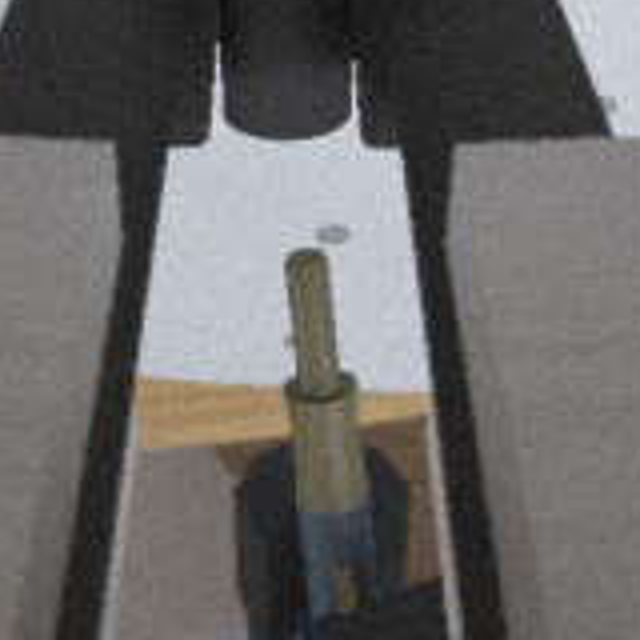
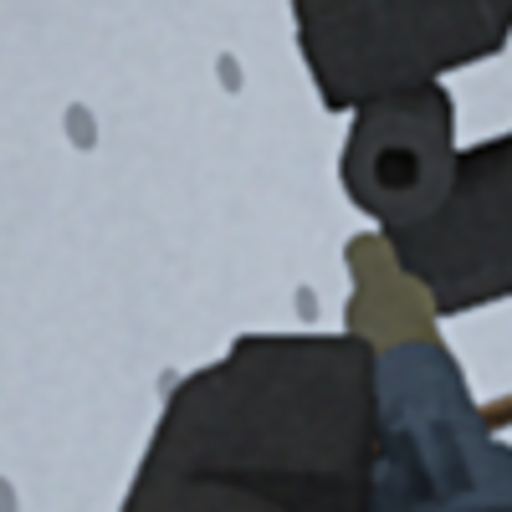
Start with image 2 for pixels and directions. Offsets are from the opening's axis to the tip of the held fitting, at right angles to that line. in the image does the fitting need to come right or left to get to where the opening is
right
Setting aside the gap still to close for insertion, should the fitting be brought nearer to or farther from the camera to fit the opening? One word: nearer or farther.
nearer
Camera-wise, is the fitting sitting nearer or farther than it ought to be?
farther
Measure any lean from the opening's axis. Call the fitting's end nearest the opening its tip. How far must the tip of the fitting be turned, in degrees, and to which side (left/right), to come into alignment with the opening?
11 degrees, right
